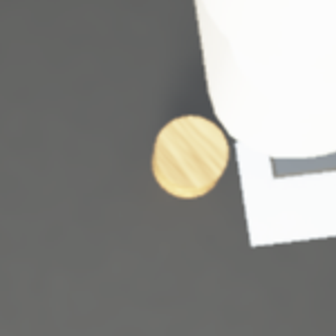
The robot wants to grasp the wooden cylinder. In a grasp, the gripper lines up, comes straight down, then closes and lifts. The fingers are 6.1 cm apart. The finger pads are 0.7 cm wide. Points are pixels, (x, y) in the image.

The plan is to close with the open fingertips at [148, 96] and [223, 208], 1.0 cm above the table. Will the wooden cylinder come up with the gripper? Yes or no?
Yes
